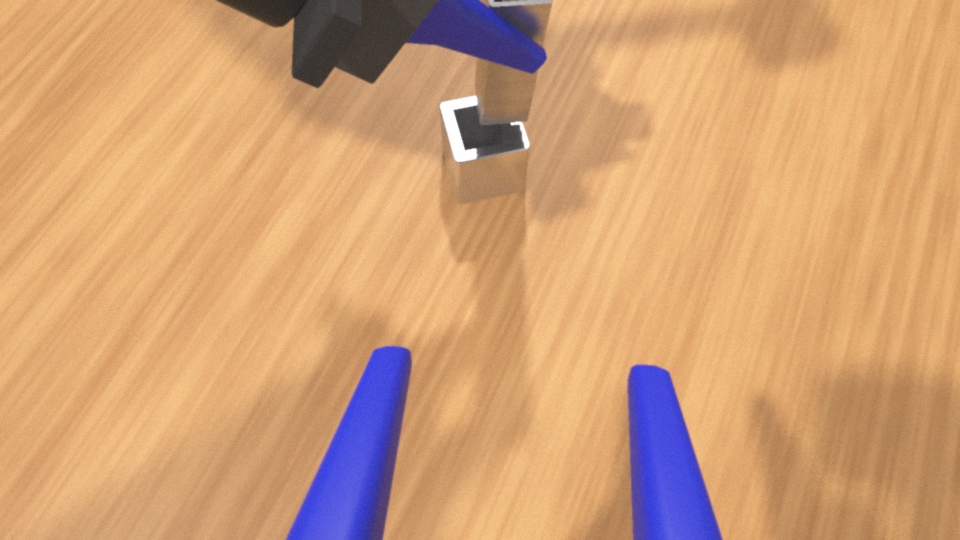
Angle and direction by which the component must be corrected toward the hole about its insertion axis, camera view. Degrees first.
8° counterclockwise

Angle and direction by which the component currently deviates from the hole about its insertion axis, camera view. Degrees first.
8° clockwise

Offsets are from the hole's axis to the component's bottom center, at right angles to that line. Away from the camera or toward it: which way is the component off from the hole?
away

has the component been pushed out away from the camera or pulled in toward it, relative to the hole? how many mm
pushed out away from the camera, 2.0 mm

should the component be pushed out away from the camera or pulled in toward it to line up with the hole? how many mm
pulled in toward the camera, 2.0 mm

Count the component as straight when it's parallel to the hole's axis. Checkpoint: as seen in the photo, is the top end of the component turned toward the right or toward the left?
right

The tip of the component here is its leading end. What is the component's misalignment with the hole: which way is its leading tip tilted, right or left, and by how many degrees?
Left, 3 degrees

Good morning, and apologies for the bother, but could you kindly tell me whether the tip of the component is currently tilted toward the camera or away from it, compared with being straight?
Away

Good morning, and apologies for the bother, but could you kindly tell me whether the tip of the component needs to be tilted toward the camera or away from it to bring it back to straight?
Toward

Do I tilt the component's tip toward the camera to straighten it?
Yes.

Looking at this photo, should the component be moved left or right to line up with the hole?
It should be moved left.
